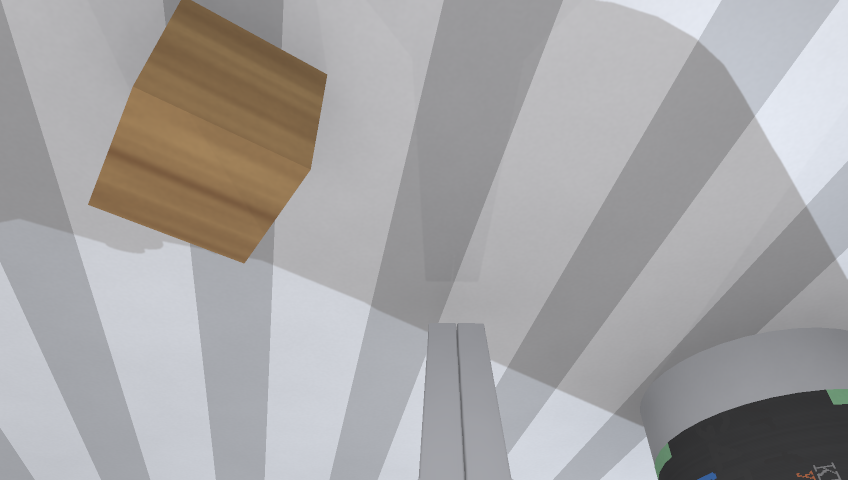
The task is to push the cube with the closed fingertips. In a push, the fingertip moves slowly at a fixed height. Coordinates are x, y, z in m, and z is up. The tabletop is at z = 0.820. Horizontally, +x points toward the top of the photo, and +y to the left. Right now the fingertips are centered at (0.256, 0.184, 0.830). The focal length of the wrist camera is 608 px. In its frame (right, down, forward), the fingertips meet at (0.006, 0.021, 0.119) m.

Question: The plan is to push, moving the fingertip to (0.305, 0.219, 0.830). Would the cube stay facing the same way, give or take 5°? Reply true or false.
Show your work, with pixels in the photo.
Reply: The push goes from (453, 348) to (207, 149).
In the photo, it goes mostly left.
The center of mass is at (215, 135).
The push's line passes below the center of mass.
Pushing left, below the center of mass, turns it clockwise.
Answer: false
